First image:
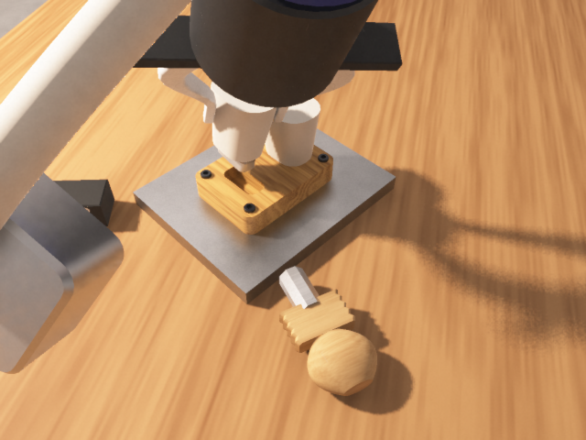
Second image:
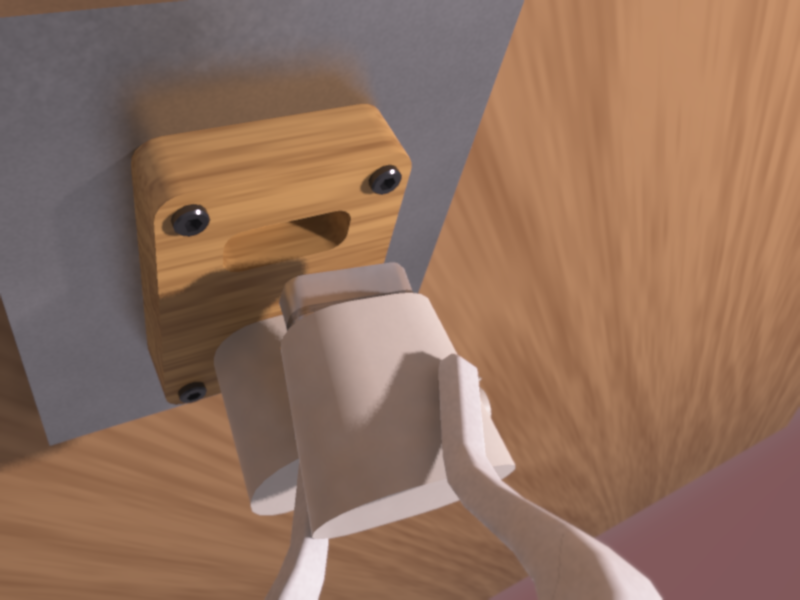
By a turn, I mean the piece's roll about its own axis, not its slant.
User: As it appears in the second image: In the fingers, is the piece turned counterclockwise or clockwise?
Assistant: counterclockwise
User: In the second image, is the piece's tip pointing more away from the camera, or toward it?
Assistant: away
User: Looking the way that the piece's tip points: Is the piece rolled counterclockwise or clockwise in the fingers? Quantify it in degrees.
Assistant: counterclockwise, 30 degrees
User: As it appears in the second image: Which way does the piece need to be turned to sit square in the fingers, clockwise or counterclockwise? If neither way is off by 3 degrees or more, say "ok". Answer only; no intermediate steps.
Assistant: clockwise
